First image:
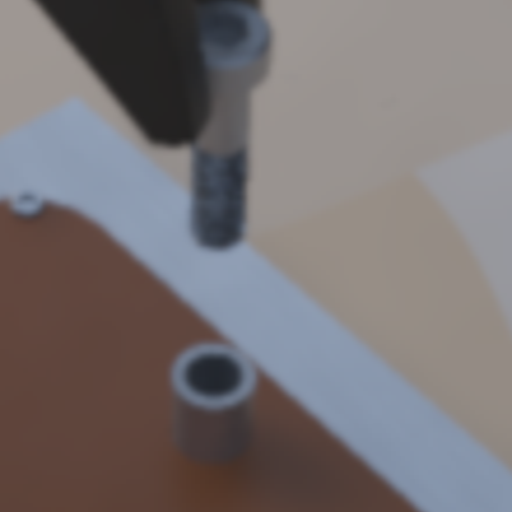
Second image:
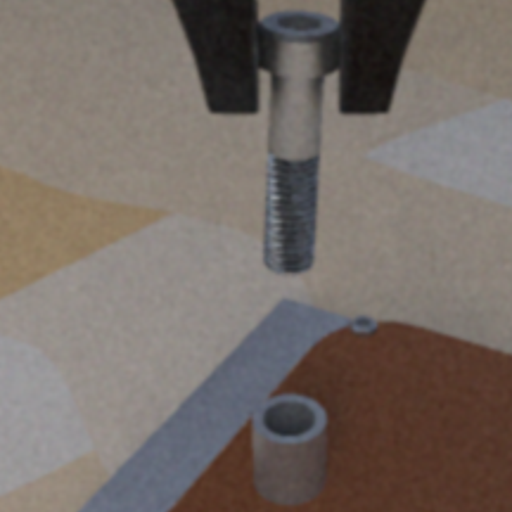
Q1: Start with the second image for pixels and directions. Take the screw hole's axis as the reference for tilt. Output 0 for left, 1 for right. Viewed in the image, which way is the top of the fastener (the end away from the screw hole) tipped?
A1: 1
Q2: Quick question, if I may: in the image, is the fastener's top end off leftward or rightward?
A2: It is off 3° rightward.
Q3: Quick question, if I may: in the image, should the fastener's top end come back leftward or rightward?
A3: It should come back 3° leftward.
